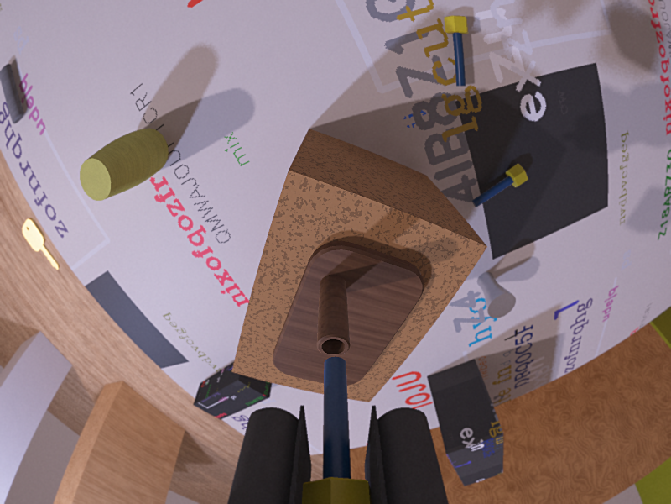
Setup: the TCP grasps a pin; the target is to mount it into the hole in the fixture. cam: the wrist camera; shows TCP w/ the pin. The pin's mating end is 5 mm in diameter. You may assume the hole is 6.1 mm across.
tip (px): (335, 363)
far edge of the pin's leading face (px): (335, 370)
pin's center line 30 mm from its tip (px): (337, 492)
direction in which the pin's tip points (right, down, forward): [-0.02, -0.51, 0.86]
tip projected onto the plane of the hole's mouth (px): (334, 335)
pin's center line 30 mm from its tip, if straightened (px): (337, 492)

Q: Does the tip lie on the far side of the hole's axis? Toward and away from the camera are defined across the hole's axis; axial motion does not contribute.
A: no

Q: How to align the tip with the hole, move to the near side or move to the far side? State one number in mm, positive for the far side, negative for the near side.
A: +4
